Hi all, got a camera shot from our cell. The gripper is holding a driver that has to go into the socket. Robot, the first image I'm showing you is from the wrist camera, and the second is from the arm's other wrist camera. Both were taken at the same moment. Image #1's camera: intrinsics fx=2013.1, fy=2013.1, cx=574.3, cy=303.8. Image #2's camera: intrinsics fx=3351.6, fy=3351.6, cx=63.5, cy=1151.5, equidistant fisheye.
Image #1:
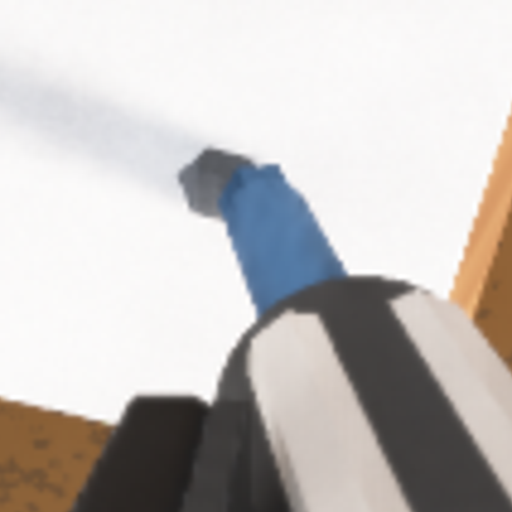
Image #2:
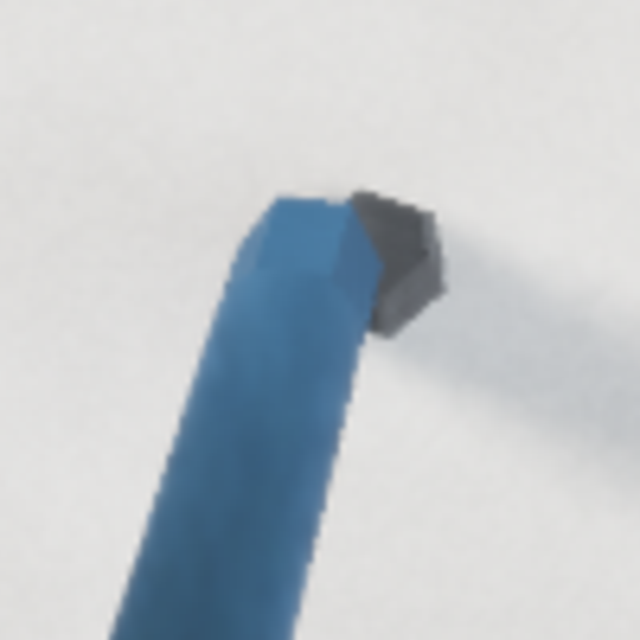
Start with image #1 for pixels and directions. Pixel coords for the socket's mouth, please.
(221, 186)
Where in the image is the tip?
(258, 199)
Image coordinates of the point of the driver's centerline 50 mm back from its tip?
(320, 333)
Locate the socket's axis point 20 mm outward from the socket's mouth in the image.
(197, 288)
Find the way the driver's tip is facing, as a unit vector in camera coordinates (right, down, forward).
[-0.24, -0.25, 0.94]
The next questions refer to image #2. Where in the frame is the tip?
(310, 251)
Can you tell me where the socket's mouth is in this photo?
(374, 264)
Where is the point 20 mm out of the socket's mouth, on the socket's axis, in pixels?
(417, 341)
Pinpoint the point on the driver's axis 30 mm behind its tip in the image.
(232, 530)
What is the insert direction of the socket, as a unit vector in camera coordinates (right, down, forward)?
[-0.02, -0.44, 0.90]
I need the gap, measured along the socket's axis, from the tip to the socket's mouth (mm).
1 mm
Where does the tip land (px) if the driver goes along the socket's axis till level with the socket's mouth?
(308, 247)
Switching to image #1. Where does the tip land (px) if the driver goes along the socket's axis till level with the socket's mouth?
(259, 193)
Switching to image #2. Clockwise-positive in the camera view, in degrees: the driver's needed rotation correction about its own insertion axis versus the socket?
15°
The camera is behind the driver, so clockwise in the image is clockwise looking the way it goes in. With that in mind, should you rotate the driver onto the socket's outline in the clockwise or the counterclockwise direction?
Rotate it in the clockwise direction.
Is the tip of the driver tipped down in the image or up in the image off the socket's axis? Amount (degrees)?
up, 15 deg
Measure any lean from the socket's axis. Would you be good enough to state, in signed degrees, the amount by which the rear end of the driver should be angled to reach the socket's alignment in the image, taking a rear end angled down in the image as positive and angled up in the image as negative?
-15°
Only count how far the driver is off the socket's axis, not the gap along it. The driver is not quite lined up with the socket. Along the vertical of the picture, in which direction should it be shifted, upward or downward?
Downward
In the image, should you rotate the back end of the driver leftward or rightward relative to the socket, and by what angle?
Rightward, 11°
